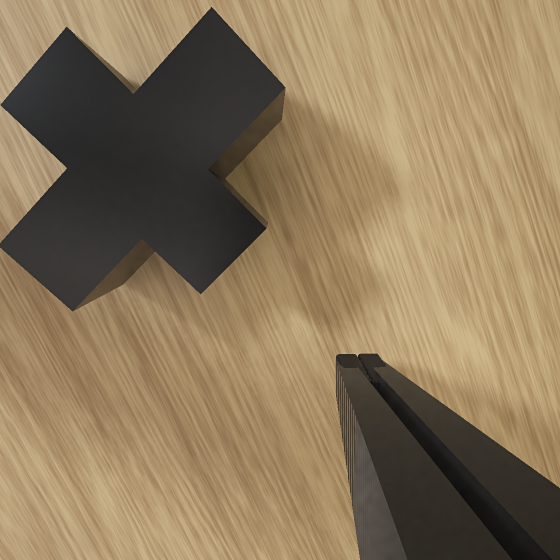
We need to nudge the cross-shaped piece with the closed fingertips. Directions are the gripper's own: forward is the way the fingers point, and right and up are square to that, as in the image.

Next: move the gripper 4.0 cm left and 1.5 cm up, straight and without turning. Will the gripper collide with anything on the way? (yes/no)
no

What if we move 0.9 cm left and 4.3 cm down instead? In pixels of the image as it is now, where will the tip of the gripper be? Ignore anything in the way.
(326, 495)

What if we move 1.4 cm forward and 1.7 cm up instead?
(349, 308)
